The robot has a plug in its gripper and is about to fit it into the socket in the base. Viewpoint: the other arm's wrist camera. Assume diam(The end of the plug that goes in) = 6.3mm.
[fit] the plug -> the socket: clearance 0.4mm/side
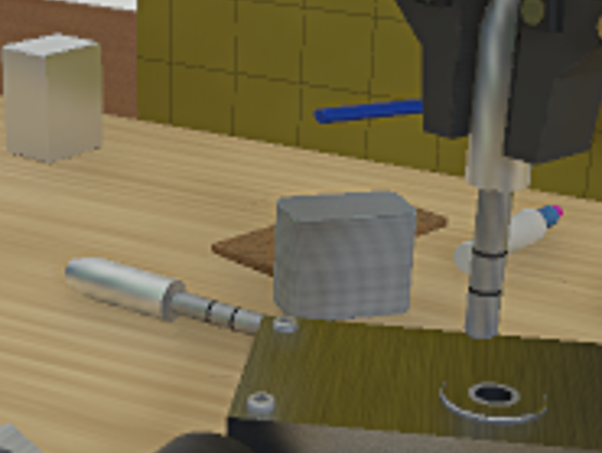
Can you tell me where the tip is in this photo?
x=480, y=334
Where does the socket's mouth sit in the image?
x=493, y=394
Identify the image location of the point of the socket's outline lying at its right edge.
x=512, y=396
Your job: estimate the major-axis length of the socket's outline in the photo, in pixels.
38
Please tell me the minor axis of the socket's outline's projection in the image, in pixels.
16
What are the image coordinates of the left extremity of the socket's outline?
x=474, y=392
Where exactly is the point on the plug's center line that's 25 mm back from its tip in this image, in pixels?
x=494, y=208
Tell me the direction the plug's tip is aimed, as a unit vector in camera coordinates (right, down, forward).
[-0.04, 0.90, 0.44]
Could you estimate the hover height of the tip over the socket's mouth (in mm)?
10
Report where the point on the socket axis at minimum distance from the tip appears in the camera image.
x=499, y=348
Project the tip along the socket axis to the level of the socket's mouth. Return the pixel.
x=475, y=380
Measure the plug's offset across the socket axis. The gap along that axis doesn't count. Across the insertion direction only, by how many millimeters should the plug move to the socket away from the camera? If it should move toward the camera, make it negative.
-5 mm
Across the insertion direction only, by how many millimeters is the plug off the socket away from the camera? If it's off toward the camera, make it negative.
+5 mm
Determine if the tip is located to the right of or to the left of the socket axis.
Left
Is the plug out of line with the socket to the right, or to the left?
left
